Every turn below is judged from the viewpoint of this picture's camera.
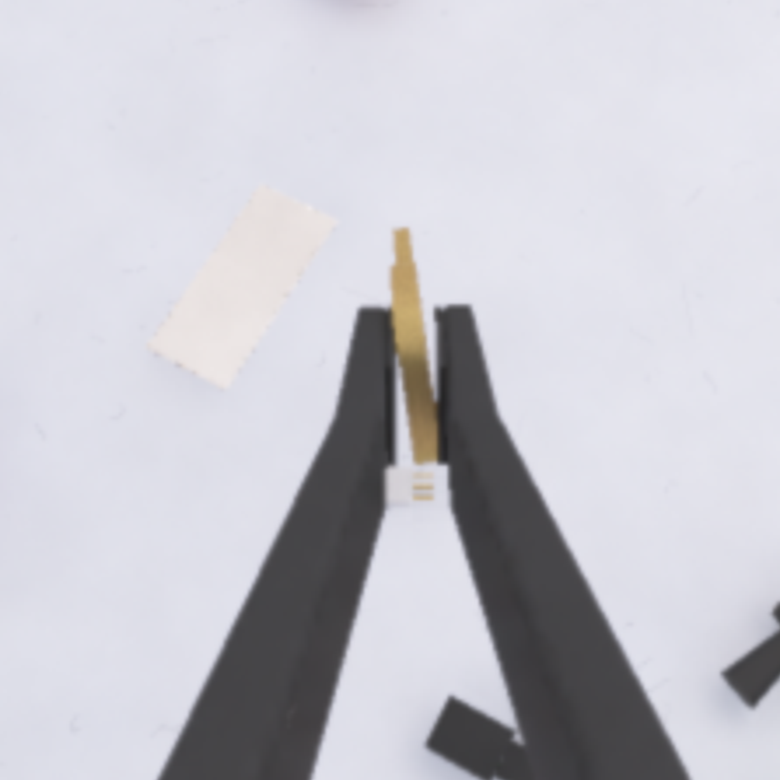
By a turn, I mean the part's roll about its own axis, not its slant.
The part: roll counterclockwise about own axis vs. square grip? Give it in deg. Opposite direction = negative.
6
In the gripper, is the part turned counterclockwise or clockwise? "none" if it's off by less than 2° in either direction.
Counterclockwise
